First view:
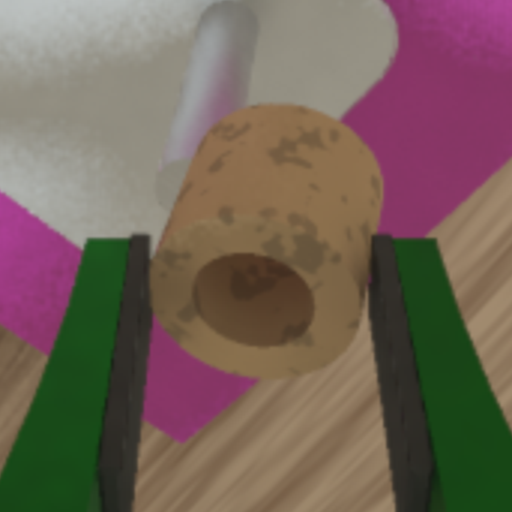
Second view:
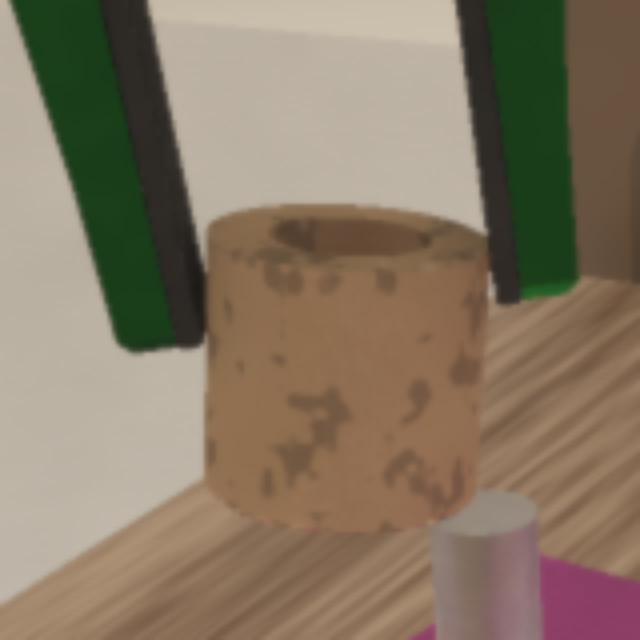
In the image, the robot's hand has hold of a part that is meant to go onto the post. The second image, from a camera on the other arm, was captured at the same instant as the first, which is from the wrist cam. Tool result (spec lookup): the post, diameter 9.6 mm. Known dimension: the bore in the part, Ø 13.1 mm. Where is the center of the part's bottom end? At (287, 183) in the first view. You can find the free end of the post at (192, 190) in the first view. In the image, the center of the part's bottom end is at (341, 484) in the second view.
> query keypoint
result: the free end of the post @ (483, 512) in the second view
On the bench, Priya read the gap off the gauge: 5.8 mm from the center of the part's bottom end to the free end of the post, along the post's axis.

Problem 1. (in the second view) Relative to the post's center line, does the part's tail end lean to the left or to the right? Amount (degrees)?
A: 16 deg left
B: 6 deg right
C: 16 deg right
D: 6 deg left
B

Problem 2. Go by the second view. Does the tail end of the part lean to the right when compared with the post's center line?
Yes

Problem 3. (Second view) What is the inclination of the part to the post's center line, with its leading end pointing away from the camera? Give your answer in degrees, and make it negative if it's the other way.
-4

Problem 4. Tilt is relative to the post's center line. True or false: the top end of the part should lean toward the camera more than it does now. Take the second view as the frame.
True

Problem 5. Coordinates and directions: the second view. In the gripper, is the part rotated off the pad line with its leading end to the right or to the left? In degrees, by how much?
11 deg left

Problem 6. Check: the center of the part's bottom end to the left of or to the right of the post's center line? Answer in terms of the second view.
Left

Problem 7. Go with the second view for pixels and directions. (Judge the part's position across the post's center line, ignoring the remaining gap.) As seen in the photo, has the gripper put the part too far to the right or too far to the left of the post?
It has put it too far to the left.

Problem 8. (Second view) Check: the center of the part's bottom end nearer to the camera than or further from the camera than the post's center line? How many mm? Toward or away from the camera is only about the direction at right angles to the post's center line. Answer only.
5.4 mm nearer

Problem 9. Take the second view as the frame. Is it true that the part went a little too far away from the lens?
No

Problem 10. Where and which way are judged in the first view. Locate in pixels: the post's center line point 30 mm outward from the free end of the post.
(158, 346)

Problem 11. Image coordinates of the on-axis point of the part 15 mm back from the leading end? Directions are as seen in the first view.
(263, 264)

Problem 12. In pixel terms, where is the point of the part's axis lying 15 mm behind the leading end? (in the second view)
(347, 310)

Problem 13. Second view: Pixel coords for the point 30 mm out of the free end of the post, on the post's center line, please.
(466, 174)

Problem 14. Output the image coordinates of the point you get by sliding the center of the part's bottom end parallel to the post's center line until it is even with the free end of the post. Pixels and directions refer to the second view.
(346, 546)

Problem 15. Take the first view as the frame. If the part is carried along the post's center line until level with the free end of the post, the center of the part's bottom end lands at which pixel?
(289, 157)

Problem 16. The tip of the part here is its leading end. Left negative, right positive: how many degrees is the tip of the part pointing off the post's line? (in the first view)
6°
